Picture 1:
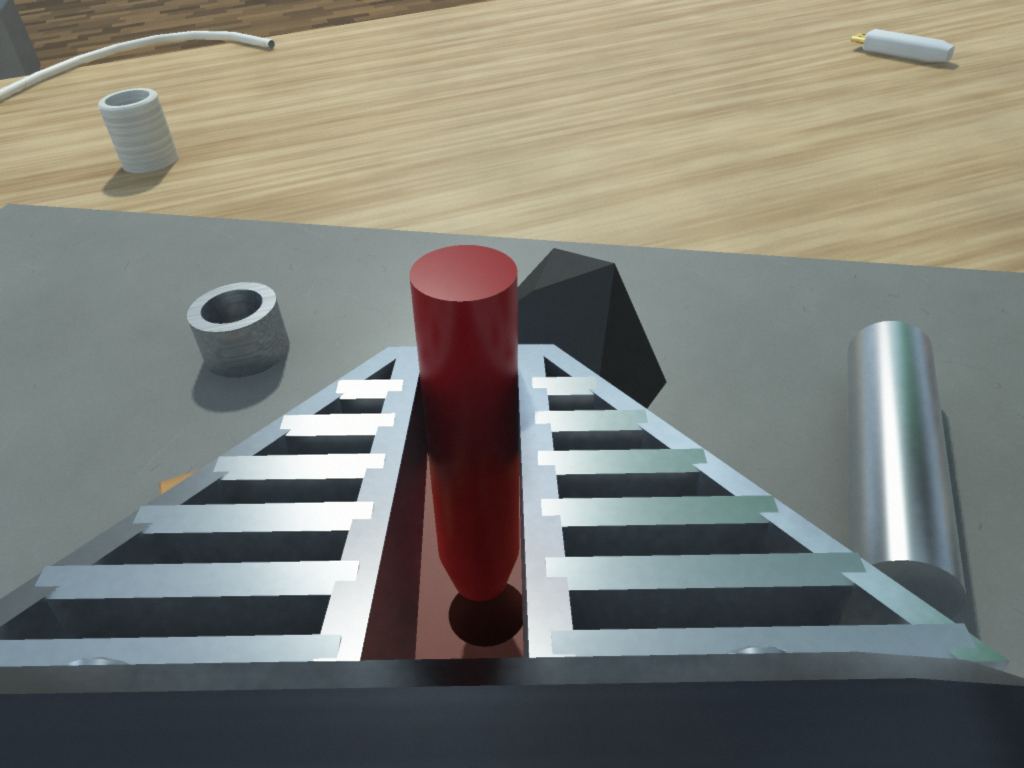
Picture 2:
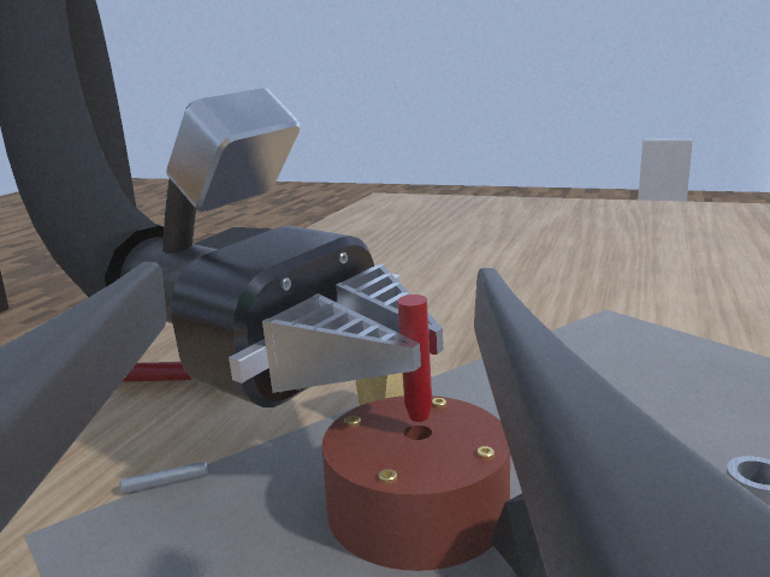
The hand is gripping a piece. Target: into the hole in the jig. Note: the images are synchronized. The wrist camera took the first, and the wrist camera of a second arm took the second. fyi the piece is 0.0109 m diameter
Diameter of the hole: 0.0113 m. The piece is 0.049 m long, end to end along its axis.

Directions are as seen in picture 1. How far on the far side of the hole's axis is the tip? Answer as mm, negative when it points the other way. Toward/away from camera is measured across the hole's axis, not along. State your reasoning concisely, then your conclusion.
Picture 1: tip at (480, 578), hole at (487, 611)
Picture 2: tip at (419, 416), hole at (417, 432)
Let g be the gap along the axis, d the offset away from picture 1's camera, and s the offset to the right in picture 1
s ≈ -0.3 mm
In picture 1 it looks 4.6 mm out along the axis: 0.57 g + 0.82 d = 4.6
In picture 2 it looks 6.0 mm out along the axis: 0.86 g - 0.24 d - 0.44 s = 6.0
Solving: g = 7.0 mm, d = 0.7 mm
Answer: 0.7
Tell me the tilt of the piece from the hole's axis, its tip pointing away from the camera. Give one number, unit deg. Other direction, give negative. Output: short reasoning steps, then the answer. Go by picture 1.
If it were straight, the piece would be seen about 37° from end-on
It's seen about 38° from end-on
Its top leans 38 - 37 = 1° away from the camera, so its tip points towards the camera
Answer: -1
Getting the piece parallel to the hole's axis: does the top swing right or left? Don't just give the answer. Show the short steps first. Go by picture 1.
Tip at (480, 578)
30 mm back along its center line: (471, 416)
If it were straight, that would be at (456, 419)
The difference has a component of 15.2 px right
At about 8.65 px/mm, that's 15.2 / 8.65 = 1.8 mm
Its top leans asin(1.8 / 30) = 3° that way, so its tip points left
Answer: left
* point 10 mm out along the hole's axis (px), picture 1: (481, 568)
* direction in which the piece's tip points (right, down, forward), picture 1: [0.01, 0.78, 0.63]
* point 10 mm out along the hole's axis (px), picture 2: (417, 409)
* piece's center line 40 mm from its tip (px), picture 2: (413, 323)
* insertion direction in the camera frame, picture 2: [0.04, 0.95, 0.31]
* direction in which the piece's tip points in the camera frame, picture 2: [0.07, 0.93, 0.36]
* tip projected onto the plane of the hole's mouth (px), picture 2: (419, 432)
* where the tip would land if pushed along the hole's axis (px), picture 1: (485, 608)
